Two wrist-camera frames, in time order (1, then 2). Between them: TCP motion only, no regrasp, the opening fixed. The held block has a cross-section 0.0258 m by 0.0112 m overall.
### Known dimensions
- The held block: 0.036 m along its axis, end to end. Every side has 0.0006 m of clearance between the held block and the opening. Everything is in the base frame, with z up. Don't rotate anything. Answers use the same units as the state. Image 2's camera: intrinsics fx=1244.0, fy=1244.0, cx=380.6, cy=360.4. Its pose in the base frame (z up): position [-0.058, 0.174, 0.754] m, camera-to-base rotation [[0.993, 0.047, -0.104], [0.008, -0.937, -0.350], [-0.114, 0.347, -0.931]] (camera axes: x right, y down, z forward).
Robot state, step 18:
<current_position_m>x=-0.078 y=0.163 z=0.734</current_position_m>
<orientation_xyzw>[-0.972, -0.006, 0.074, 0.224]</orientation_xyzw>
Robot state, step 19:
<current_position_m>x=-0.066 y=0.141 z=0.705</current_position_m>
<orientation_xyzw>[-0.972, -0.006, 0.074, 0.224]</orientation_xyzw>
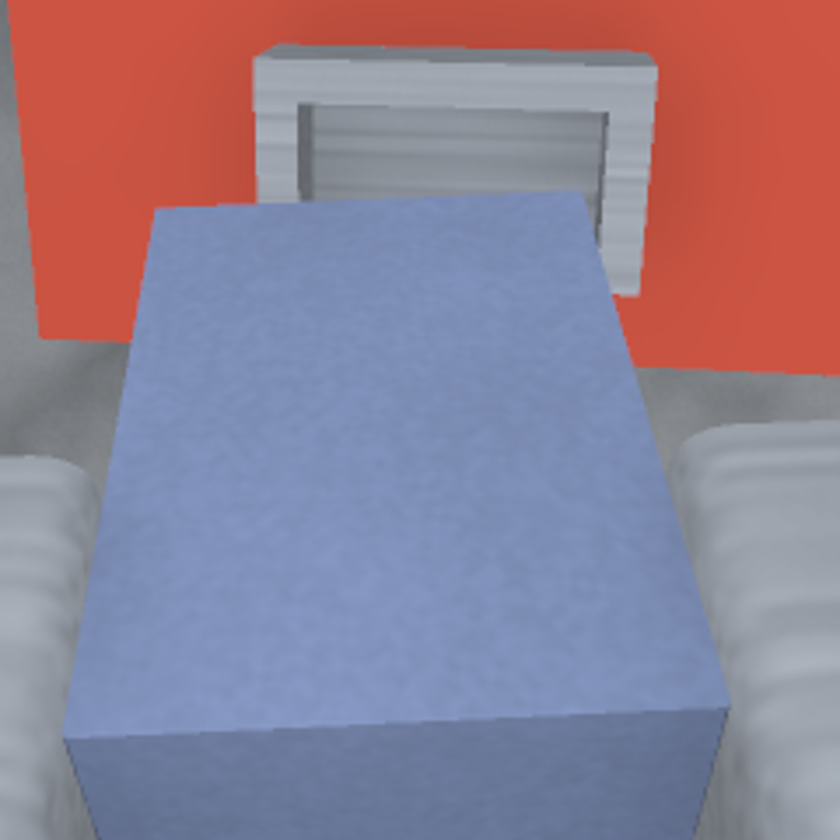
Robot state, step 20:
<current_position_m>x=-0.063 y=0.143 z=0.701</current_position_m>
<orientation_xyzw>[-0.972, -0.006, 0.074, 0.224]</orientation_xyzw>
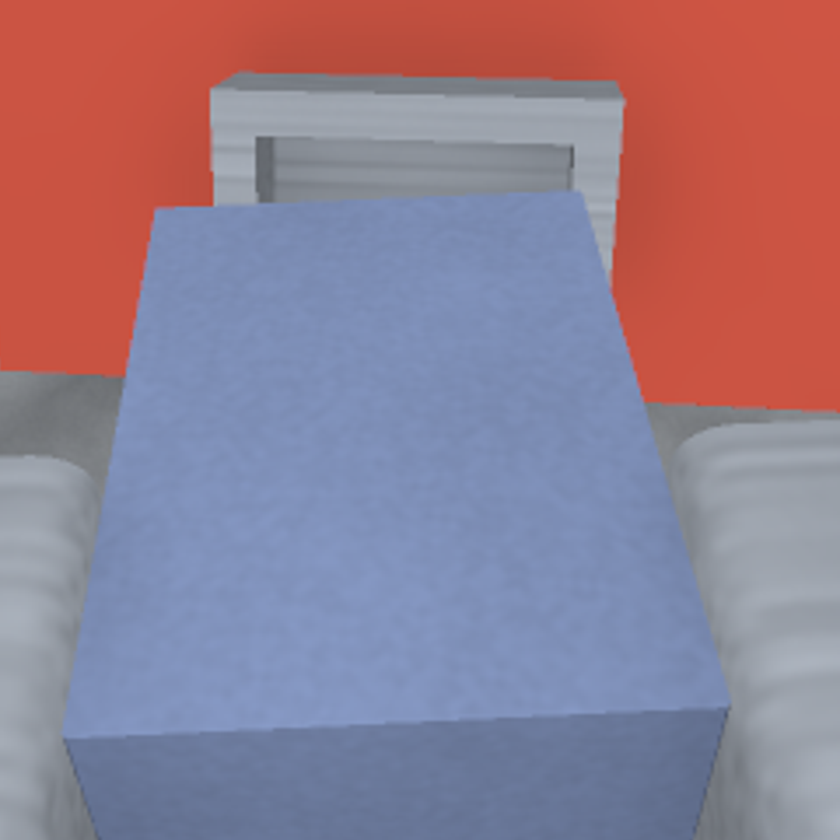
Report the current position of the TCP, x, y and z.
x=-0.063 y=0.143 z=0.701
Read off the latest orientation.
[-0.972, -0.006, 0.074, 0.224]
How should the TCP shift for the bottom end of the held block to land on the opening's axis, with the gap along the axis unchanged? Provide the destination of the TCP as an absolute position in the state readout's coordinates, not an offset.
x=-0.063 y=0.140 z=0.701
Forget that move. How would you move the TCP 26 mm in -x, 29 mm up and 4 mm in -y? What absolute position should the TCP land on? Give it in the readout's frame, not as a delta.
x=-0.089 y=0.139 z=0.730
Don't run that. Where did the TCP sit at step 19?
x=-0.066 y=0.141 z=0.705
